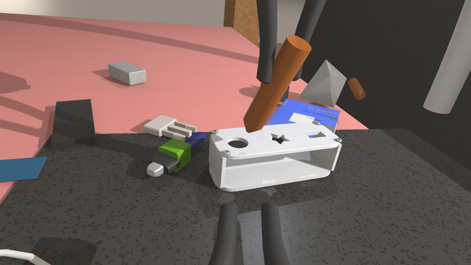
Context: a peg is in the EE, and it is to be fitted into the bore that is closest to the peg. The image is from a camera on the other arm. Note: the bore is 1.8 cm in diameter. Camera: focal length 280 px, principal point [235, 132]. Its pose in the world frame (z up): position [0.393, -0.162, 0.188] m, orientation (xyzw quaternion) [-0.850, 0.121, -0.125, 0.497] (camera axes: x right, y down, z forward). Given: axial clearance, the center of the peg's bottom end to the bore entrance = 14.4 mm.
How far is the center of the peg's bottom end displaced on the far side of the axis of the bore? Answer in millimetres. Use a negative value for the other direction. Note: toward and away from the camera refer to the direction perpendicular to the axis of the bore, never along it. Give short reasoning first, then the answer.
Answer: Tip at [248, 130], bore at [237, 142]
Gap along the axis ≈ 14.4 mm
Pushed straight in, it lands at [246, 146]
Its miss has a component of 2.6 px toward the camera
Scale that way ≈ 0.61 px/mm
Offset = 2.6 / 0.61 = 4.3 mm
So: -4.3

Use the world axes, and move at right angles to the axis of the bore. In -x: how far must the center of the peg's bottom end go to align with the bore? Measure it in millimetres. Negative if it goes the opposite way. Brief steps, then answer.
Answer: Move right ≈ -7.4 mm, along [0.91, -0.41, 0.00]
Move away from the camera ≈ 4.2 mm, along [0.41, 0.91, 0.00]
x: -7.4 × 0.91 + 4.2 × 0.41 = -5.0 mm
So: 5.0

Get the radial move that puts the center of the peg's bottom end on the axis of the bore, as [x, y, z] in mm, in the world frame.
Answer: [-5.0, 6.9, 0.0]

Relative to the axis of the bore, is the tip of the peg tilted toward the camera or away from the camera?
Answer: Away

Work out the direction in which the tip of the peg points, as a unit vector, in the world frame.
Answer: [-0.16, 0.35, -0.92]

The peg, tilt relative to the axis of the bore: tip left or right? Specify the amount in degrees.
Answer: Left, 17 degrees

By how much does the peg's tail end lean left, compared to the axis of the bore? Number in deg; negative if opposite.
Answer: -17

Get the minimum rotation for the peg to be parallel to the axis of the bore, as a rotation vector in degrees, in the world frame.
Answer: [-21, -9, 0]
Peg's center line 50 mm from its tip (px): [276, 82]
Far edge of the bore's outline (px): [238, 137]
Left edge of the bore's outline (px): [227, 141]
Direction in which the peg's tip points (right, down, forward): [-0.35, 0.65, 0.67]
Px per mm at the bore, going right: 1.2
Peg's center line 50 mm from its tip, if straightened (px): [256, 69]
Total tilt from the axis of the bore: 23 degrees
